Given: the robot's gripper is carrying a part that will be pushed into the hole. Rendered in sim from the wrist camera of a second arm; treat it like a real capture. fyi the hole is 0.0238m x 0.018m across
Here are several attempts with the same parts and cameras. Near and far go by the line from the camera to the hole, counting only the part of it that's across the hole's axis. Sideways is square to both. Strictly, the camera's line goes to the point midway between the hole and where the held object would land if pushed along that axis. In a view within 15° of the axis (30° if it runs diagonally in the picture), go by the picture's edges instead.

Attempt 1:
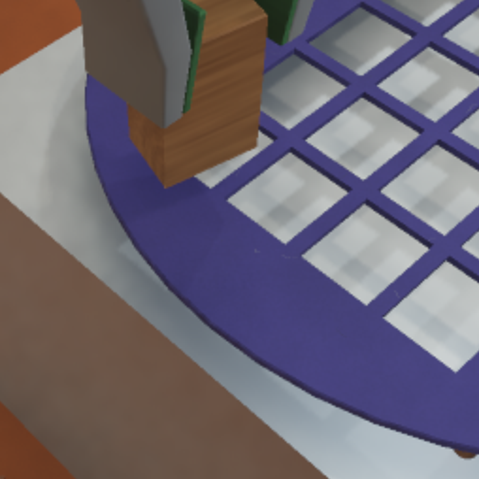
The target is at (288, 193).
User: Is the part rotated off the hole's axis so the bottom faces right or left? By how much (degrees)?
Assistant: 6 deg right
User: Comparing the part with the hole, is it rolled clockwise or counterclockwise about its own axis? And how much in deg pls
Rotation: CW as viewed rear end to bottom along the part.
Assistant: 17 deg clockwise
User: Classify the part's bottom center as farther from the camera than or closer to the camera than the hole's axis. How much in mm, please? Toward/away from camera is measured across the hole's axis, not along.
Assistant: 2.8 mm farther
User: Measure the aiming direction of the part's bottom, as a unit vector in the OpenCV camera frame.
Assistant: [0.14, 0.53, 0.84]

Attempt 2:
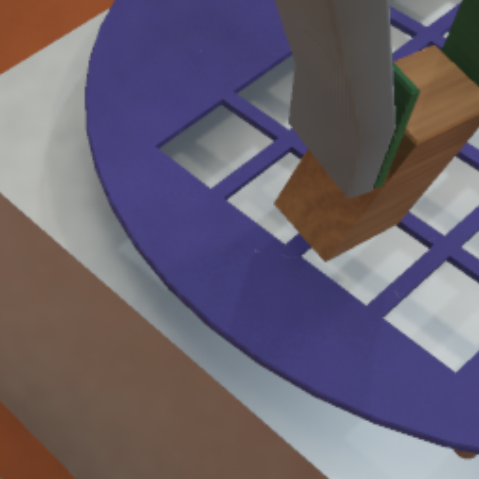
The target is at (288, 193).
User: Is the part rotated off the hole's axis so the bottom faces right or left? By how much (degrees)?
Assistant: 11 deg left
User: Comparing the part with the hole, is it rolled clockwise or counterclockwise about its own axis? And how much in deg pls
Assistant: 8 deg clockwise
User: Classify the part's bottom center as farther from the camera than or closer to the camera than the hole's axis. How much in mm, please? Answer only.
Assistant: 4.9 mm closer
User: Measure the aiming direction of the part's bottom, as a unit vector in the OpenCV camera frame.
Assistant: [-0.17, 0.52, 0.84]

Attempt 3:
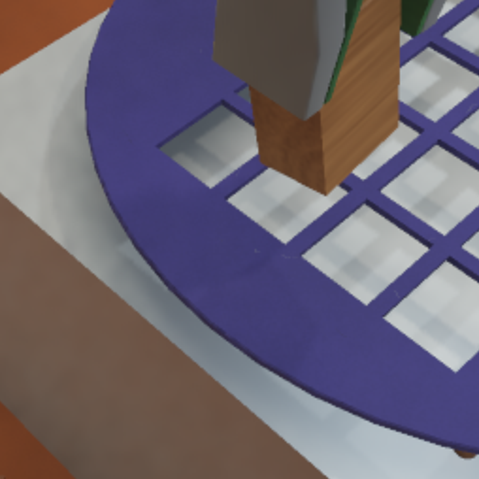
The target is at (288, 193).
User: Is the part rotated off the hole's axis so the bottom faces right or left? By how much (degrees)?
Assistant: 15 deg right
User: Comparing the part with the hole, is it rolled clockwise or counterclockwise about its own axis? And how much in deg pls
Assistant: 0 deg
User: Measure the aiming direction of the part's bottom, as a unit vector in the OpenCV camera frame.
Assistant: [0.29, 0.58, 0.76]
